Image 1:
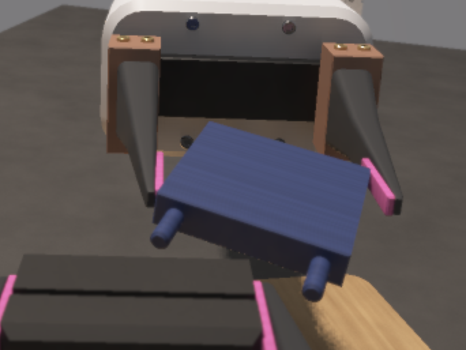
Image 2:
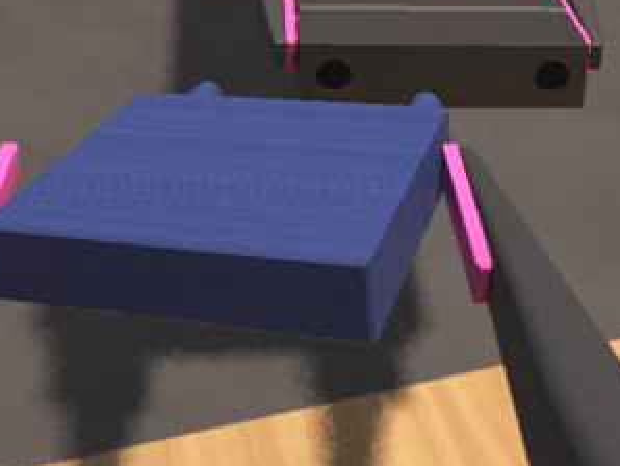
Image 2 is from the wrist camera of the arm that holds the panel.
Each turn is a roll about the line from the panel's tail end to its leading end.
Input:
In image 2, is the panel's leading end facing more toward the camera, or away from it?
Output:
away
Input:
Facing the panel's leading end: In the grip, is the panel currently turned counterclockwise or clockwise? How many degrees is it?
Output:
clockwise, 6°
